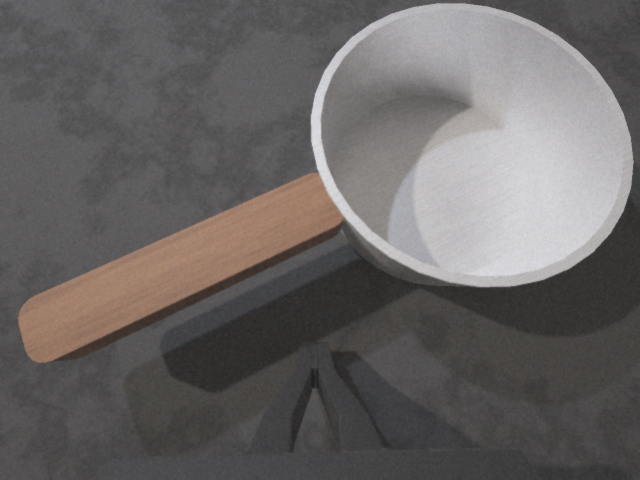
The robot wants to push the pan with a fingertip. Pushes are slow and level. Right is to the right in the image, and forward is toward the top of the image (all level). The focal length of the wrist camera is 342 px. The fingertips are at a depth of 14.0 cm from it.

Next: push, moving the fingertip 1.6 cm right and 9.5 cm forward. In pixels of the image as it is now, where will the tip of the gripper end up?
[348, 145]

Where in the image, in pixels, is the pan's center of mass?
[425, 173]

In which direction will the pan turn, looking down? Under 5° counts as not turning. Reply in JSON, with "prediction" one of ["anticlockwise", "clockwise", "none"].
{"prediction": "clockwise"}

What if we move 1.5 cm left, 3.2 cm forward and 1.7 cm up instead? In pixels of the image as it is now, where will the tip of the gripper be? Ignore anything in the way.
[276, 266]

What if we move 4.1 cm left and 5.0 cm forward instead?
[222, 234]
